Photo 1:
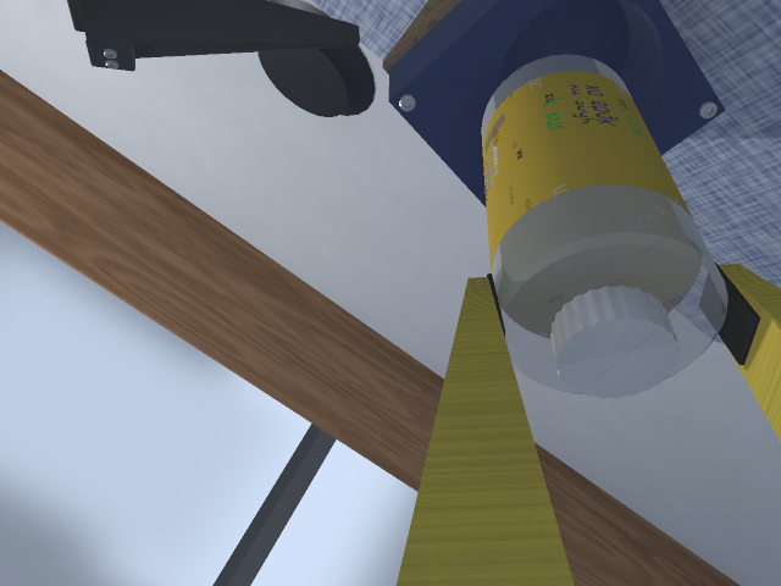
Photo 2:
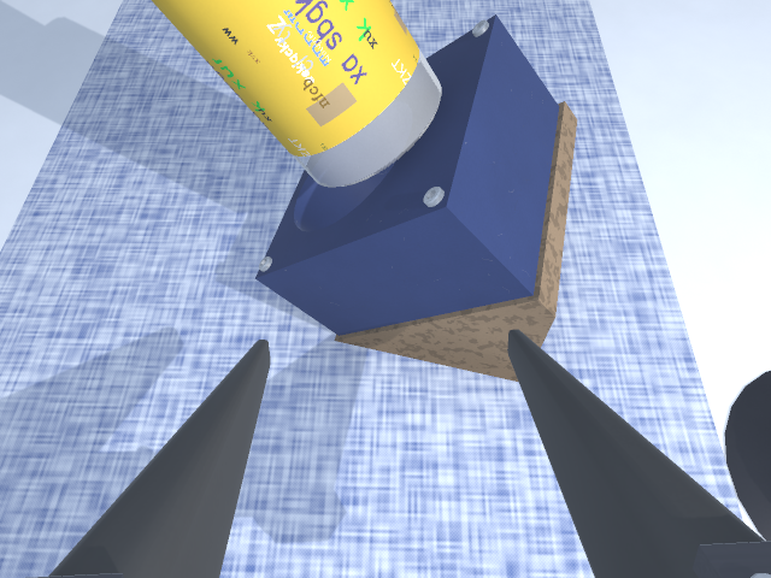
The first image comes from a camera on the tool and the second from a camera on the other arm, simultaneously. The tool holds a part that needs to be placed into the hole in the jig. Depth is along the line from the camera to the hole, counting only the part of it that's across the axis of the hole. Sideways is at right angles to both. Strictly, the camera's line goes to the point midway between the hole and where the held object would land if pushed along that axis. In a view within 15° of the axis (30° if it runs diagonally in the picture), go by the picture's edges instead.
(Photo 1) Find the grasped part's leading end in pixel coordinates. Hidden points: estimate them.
[555, 125]
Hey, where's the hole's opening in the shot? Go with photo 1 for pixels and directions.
[580, 84]
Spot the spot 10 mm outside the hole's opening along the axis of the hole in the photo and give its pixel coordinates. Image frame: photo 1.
[586, 91]
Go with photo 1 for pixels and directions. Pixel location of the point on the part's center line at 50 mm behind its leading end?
[571, 190]
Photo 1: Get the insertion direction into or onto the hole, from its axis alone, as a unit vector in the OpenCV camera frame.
[0.00, -0.58, 0.82]
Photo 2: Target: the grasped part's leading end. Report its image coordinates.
[375, 132]
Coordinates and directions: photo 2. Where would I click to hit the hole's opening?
[349, 165]
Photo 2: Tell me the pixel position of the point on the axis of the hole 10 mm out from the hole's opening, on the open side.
[332, 149]
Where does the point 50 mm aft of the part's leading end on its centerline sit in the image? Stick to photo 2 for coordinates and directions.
[292, 21]
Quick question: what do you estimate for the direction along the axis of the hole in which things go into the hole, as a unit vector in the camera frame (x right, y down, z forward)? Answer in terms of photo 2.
[0.66, 0.53, 0.54]
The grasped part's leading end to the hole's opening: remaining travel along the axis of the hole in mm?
4.0 mm
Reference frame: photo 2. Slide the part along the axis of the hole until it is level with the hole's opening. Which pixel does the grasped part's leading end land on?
[382, 139]
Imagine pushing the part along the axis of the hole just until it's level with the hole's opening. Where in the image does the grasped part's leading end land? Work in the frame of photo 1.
[552, 122]
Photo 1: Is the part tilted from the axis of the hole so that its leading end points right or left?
Right
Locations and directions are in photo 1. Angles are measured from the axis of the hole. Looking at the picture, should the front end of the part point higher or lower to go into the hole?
lower
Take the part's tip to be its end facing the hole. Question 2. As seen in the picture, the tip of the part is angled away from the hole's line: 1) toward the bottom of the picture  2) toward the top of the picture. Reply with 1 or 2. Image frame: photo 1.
2
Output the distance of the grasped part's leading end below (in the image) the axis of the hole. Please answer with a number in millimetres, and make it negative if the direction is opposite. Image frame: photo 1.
16.0
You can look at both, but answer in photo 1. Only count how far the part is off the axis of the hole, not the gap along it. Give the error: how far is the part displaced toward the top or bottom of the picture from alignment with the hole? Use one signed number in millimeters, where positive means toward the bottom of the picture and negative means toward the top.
+16.0 mm
